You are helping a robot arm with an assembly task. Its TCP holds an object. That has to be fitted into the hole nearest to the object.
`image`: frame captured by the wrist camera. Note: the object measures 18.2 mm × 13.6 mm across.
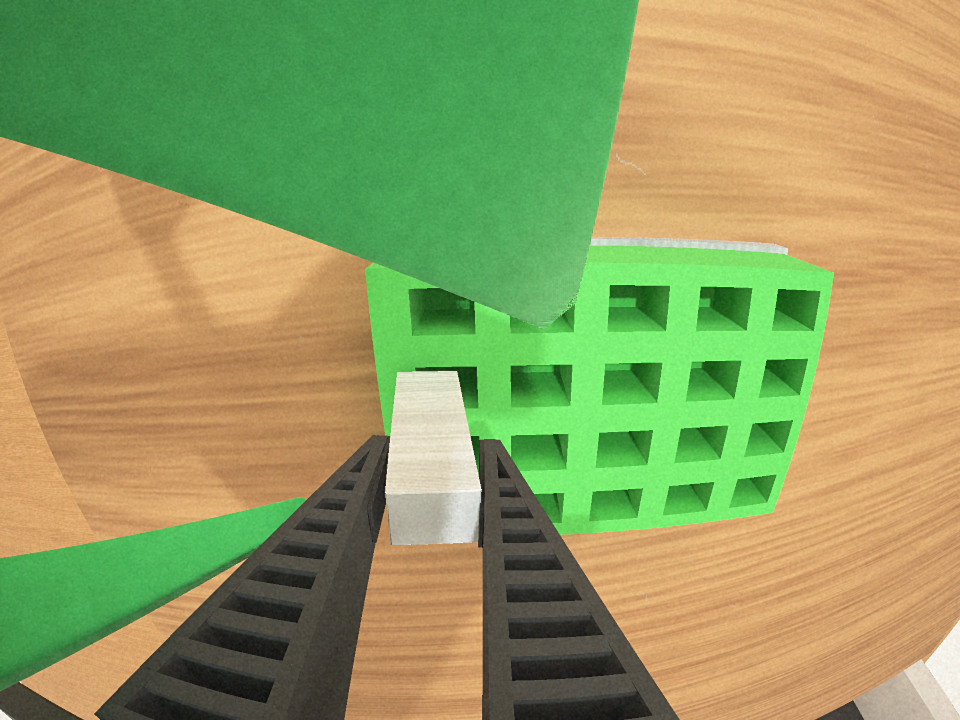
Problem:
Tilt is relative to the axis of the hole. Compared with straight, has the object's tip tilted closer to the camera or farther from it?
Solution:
Farther from the camera.
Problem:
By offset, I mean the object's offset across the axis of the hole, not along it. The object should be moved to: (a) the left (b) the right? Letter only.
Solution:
b
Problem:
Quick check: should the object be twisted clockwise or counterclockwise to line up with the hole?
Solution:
counterclockwise
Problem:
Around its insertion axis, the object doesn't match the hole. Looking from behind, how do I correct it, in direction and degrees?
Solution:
Counter-clockwise by 3°
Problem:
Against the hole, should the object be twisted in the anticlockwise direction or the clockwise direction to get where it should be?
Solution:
anticlockwise
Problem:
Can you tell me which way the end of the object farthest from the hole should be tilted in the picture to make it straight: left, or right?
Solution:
Left
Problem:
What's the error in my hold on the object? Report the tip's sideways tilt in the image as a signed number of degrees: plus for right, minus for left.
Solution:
-8°
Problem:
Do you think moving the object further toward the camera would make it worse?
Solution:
No
